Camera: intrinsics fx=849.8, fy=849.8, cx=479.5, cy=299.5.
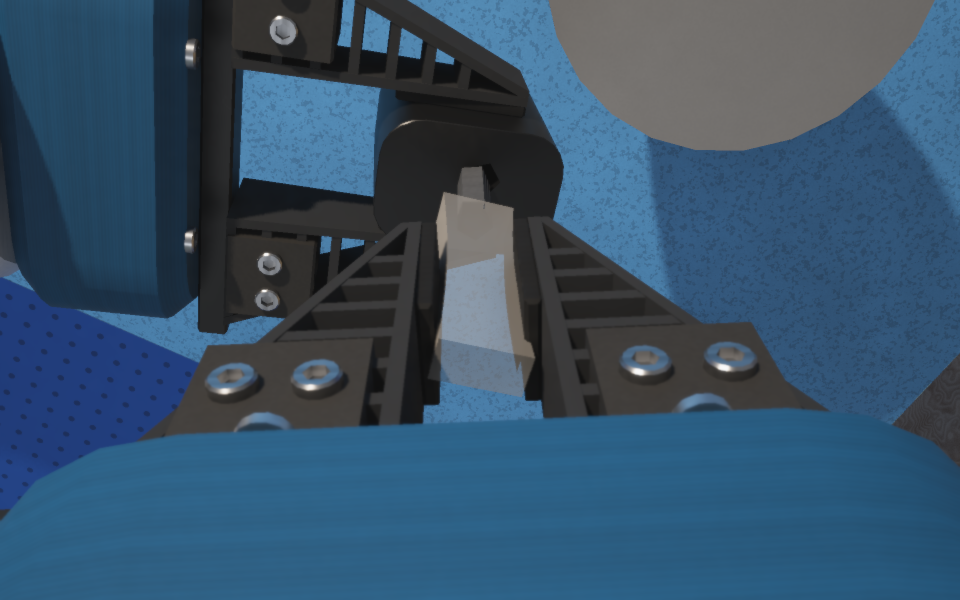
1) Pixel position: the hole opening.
(481, 180)
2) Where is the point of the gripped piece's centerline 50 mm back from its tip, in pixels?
(479, 323)
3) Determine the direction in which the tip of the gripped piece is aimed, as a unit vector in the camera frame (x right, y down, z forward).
[-0.02, -0.49, 0.87]
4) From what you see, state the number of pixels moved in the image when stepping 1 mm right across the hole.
5.6
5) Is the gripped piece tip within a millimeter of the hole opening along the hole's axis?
Yes
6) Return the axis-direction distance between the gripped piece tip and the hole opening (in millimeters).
0.5 mm
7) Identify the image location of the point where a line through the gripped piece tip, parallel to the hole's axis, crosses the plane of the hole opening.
(472, 178)
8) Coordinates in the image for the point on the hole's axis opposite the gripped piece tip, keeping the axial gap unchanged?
(481, 181)
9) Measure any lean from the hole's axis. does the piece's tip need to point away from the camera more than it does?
no
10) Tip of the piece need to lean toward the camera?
Yes
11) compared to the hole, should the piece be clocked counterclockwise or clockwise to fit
counterclockwise
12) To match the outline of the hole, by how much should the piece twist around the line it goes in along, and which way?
Anticlockwise, 5°.
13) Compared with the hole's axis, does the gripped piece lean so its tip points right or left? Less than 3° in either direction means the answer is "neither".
Right
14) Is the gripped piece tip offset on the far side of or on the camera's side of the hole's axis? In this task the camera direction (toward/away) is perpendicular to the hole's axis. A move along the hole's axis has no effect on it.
Camera's side
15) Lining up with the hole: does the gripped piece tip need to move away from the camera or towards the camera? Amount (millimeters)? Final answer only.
Away, 0.8 mm
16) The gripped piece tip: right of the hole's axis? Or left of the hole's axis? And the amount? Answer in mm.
Left, 1.4 mm
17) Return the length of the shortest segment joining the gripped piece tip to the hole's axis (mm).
1.6 mm
